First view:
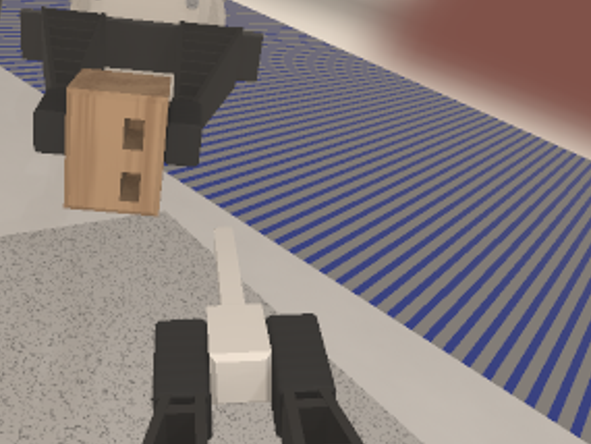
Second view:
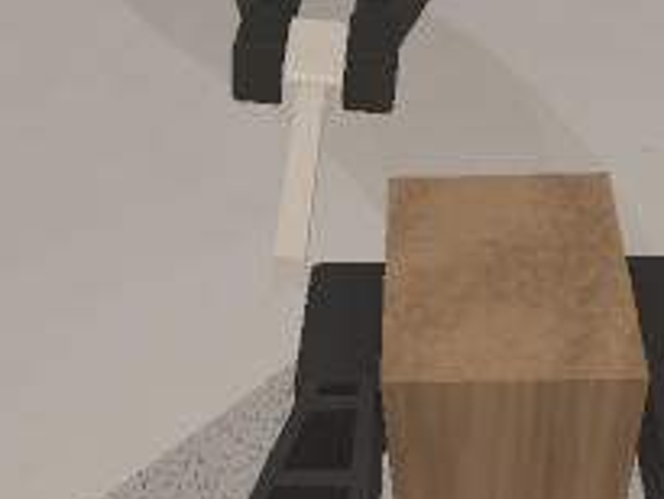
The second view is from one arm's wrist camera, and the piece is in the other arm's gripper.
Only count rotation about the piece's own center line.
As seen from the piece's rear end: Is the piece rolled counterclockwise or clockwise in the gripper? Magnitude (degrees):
0 degrees
